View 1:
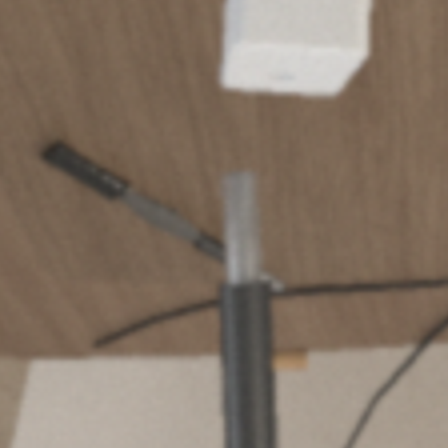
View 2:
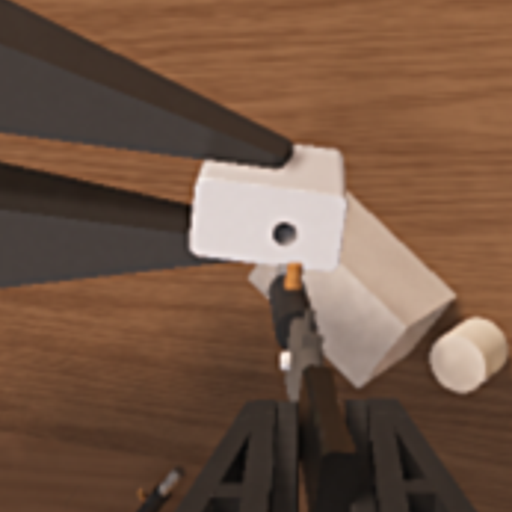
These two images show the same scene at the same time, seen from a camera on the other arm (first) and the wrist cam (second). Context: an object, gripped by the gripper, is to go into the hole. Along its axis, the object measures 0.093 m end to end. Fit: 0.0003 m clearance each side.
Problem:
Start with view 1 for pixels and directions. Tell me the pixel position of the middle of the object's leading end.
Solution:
(239, 172)

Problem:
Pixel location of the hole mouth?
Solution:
(276, 76)

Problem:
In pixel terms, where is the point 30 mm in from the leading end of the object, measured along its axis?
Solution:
(251, 440)

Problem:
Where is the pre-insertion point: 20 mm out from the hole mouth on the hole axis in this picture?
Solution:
(265, 256)

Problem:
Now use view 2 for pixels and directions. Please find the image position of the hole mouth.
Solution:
(284, 234)

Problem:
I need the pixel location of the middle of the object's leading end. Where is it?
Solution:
(283, 274)

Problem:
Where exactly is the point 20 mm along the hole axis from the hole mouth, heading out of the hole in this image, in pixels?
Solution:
(282, 272)

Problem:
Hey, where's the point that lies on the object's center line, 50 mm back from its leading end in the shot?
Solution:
(304, 364)

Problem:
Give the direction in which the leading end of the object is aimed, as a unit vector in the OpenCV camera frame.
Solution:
[-0.09, -0.25, 0.97]

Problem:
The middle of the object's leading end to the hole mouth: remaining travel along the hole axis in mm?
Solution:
11.0 mm

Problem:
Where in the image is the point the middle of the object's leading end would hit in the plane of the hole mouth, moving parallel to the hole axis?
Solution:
(284, 253)

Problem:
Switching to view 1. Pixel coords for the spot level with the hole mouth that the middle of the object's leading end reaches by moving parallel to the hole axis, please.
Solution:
(245, 75)

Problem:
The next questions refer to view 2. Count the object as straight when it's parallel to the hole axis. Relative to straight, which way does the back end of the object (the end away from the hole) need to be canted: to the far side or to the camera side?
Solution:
Far side

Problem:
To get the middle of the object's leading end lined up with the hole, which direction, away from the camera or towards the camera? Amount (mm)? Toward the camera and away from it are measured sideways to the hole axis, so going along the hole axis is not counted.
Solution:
towards, 3.4 mm

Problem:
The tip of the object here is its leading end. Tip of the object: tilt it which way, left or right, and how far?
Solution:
4° to the right

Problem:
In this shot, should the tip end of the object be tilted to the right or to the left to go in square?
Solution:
It should be tilted to the right.

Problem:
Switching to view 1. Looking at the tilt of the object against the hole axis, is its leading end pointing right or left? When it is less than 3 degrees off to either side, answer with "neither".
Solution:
left
